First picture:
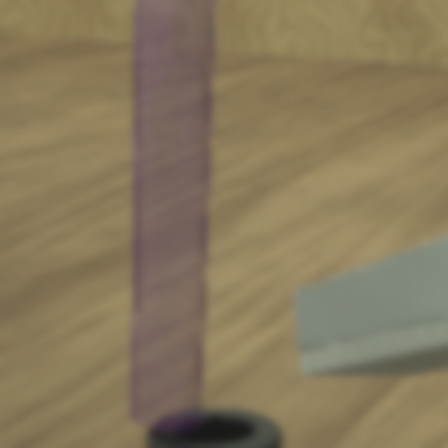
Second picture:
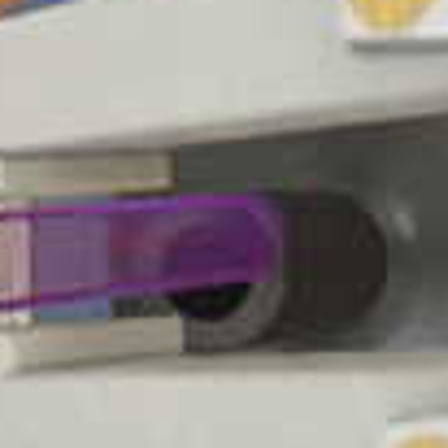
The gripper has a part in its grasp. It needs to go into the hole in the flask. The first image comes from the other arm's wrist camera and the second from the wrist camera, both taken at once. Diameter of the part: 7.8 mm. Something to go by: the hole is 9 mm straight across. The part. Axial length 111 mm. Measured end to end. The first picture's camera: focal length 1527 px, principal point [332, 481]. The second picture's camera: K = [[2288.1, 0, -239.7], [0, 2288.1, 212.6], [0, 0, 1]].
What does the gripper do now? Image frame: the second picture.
Tilt the part's rear end 3 deg closer to the camera, pivoting on its tip. Shift the part 2.9 mm down in the image and 4.5 mm farther from the camera. Then slide it straight in.
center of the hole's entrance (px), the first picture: [214, 429]
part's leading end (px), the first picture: [166, 416]
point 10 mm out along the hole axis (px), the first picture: [213, 342]
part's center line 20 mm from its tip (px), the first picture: [170, 238]
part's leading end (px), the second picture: [244, 236]
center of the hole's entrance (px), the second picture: [205, 273]
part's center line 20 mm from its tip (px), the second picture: [146, 246]
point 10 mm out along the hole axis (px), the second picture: [163, 277]
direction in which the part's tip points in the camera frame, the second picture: [0.58, -0.03, 0.81]
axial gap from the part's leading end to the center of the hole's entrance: 1.1 mm
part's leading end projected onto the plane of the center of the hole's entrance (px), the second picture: [248, 236]
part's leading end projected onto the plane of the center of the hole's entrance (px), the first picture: [166, 426]
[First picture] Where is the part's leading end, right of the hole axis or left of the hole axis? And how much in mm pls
5.2 mm left
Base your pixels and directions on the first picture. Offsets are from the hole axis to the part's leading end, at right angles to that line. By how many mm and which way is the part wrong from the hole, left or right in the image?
5.2 mm left
